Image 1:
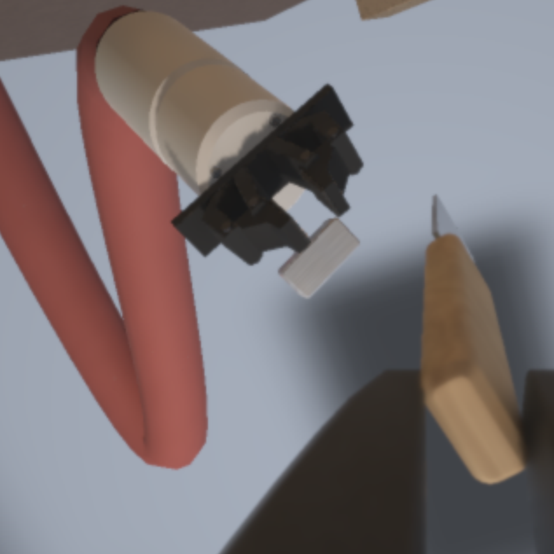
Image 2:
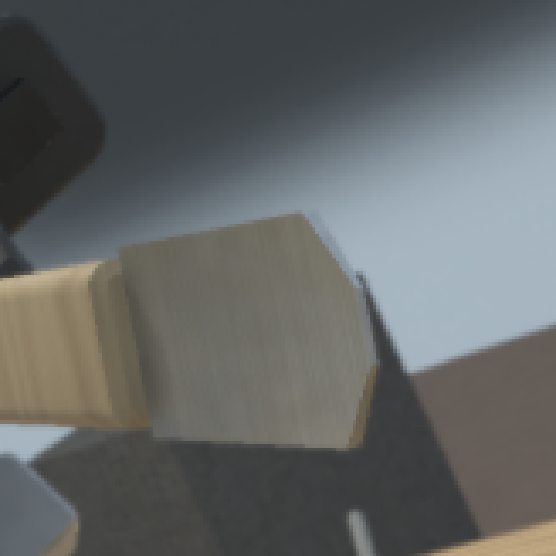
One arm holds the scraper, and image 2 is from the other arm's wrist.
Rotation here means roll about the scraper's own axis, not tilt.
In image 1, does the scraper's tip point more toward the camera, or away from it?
Away
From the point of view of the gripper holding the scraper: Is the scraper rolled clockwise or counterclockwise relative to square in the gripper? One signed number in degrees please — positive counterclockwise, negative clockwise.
31
